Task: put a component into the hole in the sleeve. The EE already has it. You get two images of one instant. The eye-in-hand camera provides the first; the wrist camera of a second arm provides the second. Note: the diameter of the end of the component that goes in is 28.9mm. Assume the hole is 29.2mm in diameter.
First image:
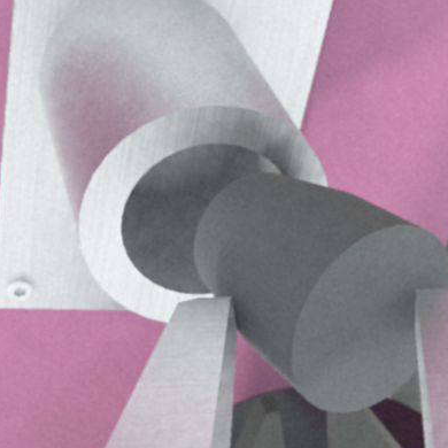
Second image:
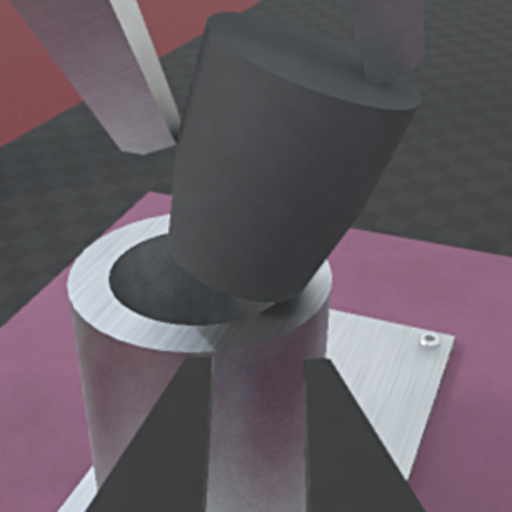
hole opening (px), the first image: (209, 222)
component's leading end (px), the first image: (252, 236)
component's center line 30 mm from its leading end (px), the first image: (365, 314)
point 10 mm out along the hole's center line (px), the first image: (224, 255)
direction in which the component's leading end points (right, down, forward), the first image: [-0.65, -0.46, 0.60]
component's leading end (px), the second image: (237, 259)
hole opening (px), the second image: (199, 273)
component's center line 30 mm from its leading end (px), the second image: (308, 76)
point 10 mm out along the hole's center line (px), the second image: (197, 217)
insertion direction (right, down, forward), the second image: [0.02, 0.82, 0.58]
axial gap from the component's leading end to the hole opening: 0.0038 m
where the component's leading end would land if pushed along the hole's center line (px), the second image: (237, 280)
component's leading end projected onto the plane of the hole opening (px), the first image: (246, 224)
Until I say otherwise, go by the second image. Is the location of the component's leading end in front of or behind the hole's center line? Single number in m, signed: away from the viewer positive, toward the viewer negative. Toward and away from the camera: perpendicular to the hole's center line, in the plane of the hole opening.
-0.0024
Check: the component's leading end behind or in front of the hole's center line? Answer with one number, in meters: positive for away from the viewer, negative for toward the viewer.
-0.0024
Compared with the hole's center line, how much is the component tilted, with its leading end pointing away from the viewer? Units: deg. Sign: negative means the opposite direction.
-1
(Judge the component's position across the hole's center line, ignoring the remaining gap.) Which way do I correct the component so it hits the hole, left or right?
left
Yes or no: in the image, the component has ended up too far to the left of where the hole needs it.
No
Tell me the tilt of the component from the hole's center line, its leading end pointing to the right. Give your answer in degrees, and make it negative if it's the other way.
-19
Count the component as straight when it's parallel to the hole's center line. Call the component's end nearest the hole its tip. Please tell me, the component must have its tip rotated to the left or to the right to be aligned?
To the right.
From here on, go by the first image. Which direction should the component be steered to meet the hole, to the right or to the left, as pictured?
It should be steered to the left.
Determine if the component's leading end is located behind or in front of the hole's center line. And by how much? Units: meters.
behind, 0.0033 m
